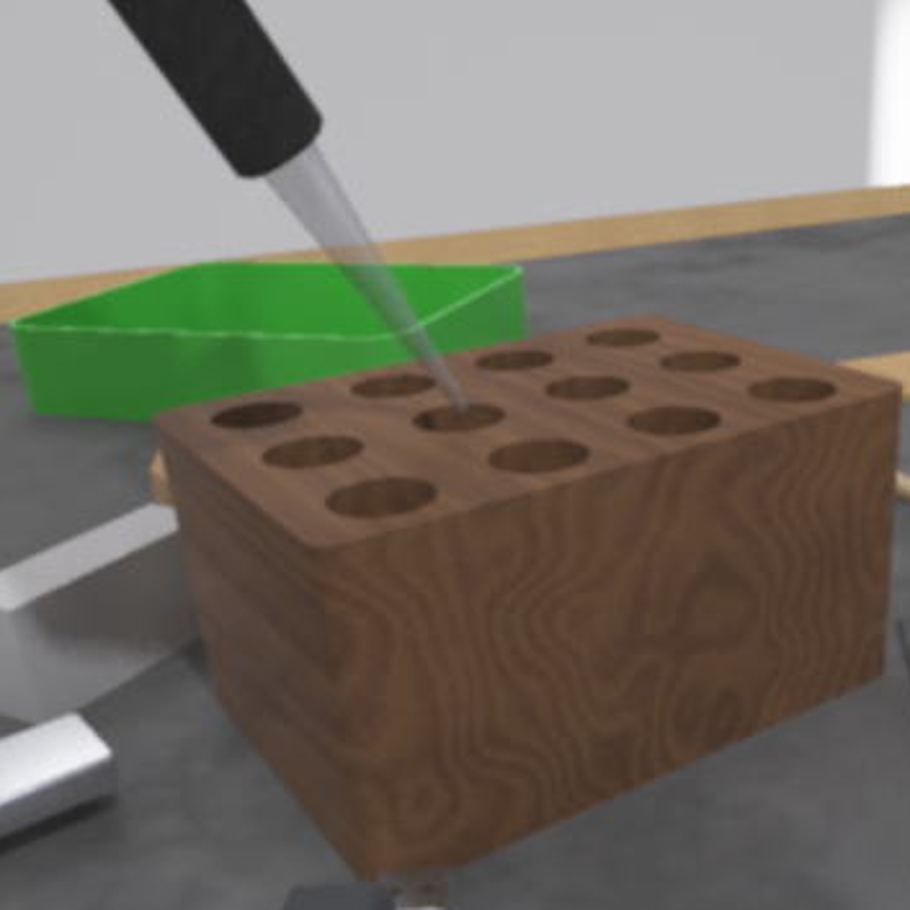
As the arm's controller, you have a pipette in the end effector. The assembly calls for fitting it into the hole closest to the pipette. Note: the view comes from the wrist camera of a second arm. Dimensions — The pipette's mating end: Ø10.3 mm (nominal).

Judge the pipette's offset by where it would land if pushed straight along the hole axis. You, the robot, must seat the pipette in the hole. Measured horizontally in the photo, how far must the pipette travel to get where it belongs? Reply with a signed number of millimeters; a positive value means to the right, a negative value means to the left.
-1.0 mm
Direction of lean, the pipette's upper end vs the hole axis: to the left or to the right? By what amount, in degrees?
Left, 26 degrees
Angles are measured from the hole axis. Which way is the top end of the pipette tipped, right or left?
It's tipped left.
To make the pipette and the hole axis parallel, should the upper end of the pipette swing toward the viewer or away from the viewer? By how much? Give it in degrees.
Away, 13 degrees
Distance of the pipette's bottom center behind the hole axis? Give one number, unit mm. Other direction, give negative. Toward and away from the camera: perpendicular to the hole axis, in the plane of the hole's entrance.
-2.0
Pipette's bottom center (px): (463,408)
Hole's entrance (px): (459,417)
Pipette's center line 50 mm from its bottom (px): (302,178)
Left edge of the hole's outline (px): (411,421)
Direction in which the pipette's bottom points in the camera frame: [0.44, 0.64, 0.63]
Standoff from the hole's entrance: 2.2 mm
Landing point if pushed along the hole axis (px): (464,420)
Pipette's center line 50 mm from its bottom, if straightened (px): (432,125)
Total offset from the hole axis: 2.3 mm
